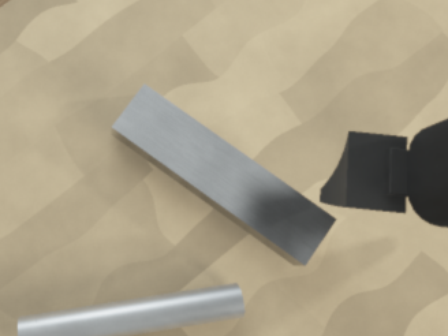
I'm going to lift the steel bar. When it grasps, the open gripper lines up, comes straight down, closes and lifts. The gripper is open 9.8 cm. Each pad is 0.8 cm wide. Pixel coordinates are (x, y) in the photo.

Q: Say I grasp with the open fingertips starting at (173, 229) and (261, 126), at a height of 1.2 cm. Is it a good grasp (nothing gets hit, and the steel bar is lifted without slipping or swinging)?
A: Yes
